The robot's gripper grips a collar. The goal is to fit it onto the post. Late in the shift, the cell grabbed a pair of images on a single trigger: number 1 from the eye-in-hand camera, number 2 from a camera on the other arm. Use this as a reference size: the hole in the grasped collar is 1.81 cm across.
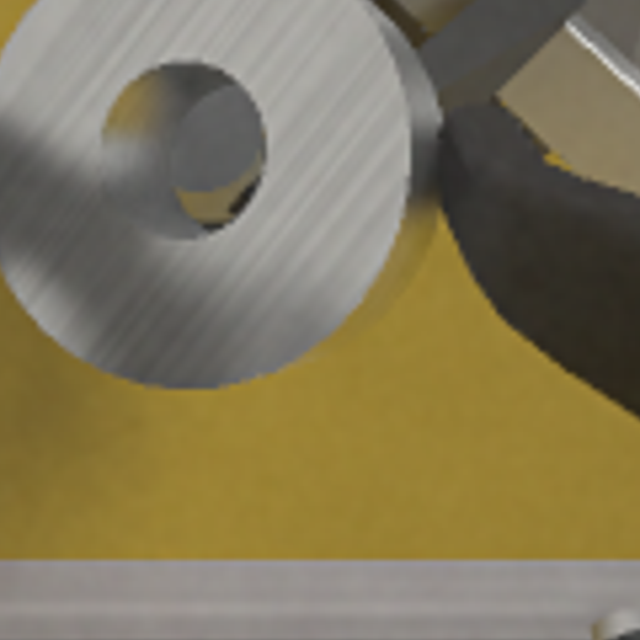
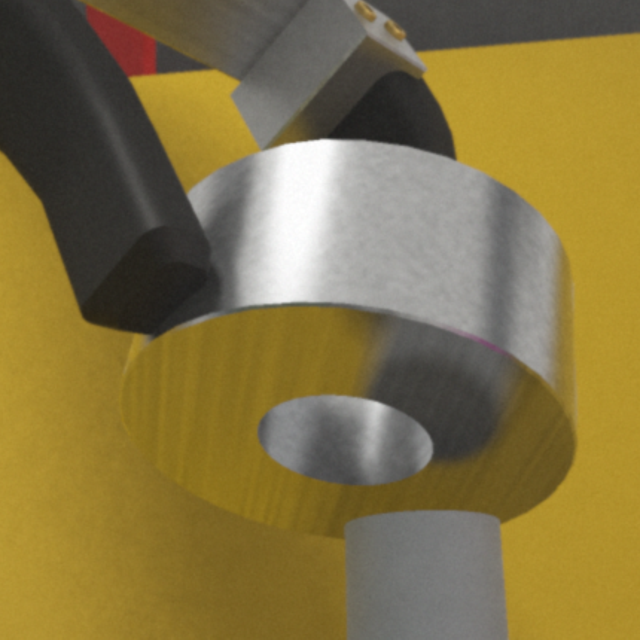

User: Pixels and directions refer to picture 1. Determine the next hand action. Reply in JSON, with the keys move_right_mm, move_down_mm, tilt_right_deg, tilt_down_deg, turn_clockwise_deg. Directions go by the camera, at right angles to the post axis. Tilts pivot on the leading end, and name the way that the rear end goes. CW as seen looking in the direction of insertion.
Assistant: {"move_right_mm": -5.6, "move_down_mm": -5.2, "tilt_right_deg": 17, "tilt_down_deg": -4, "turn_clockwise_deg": 0}
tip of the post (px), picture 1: [199, 128]
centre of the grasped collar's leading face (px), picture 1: [243, 161]
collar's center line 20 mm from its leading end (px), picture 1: [181, 149]
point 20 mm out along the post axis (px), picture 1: [189, 97]
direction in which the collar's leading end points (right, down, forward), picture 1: [0.34, 0.17, 0.93]
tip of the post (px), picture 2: [421, 524]
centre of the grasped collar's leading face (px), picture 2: [344, 443]
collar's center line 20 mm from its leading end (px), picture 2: [364, 290]
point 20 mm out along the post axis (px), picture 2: [412, 336]
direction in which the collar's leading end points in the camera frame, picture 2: [-0.11, 0.78, -0.62]
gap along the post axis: 8.3 mm
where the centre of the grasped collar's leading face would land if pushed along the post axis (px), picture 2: [346, 524]
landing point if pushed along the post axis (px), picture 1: [245, 171]
